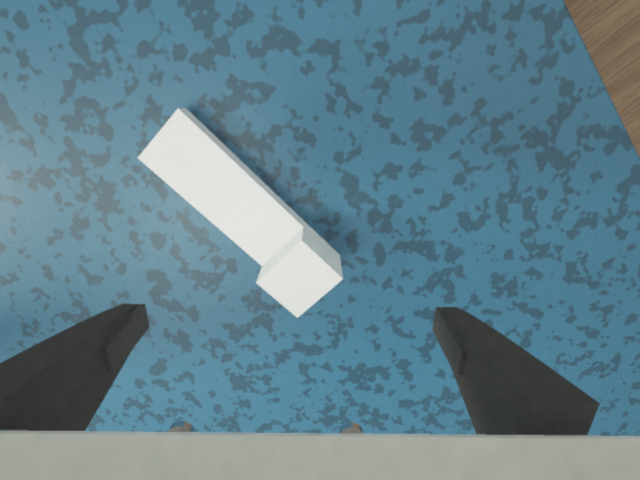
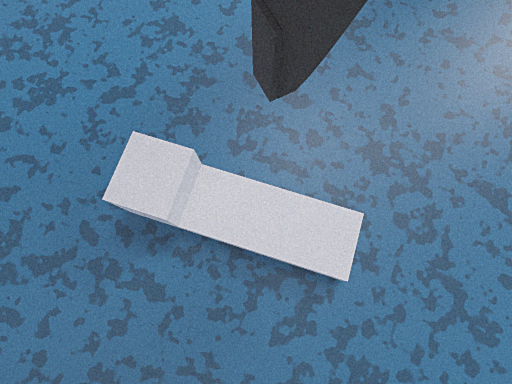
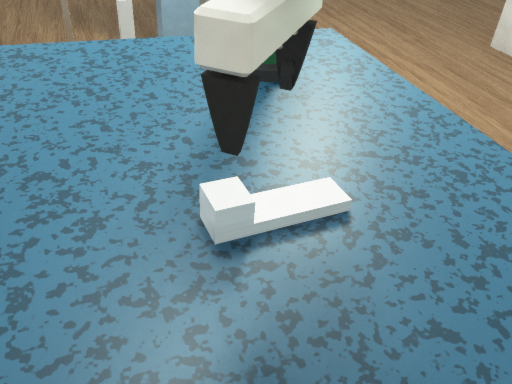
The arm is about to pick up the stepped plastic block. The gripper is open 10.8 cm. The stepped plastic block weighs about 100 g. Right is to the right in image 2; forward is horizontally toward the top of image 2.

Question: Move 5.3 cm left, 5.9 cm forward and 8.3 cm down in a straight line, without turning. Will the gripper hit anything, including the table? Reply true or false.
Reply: false
